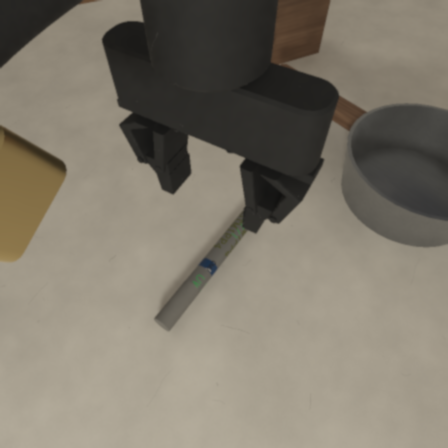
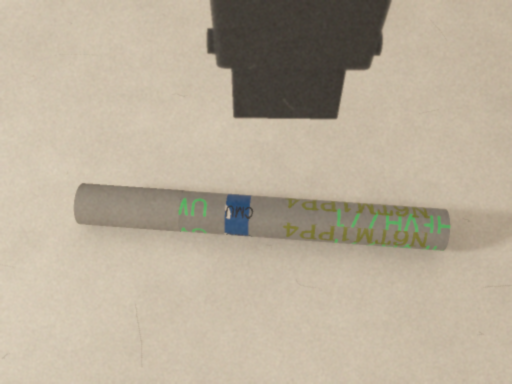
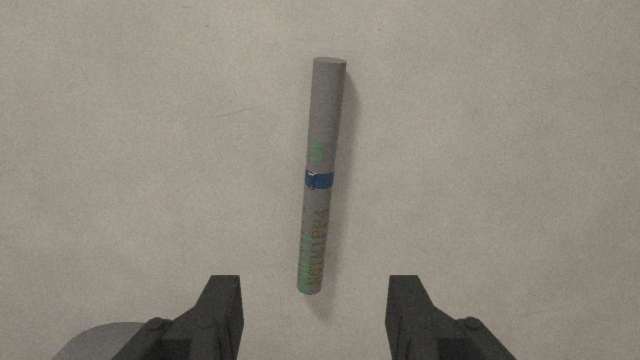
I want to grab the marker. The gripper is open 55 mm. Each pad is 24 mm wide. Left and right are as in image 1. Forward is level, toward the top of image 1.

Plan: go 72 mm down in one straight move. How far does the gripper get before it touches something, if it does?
All the way
